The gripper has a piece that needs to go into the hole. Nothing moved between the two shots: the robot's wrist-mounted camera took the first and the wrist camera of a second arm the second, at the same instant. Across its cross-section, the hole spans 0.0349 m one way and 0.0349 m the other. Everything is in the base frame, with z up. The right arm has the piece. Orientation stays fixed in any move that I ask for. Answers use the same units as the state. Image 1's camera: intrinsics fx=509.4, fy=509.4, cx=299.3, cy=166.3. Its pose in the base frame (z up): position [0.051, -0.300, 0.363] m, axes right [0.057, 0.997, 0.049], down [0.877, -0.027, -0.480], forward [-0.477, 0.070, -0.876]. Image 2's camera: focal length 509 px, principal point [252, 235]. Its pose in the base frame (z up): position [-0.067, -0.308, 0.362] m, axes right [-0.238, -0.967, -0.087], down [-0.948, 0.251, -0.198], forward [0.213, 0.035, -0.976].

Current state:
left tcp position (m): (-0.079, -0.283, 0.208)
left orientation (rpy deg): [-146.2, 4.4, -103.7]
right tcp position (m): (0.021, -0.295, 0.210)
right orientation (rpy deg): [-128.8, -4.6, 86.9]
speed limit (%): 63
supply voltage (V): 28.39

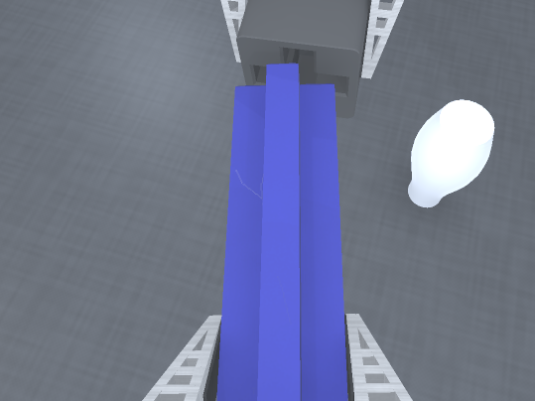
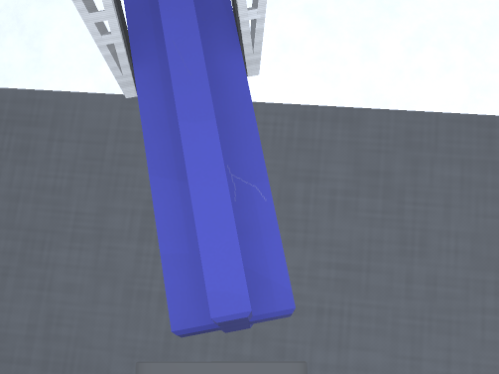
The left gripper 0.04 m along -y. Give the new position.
(-0.079, -0.323, 0.208)

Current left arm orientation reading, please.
[-146.2, 4.4, -103.7]
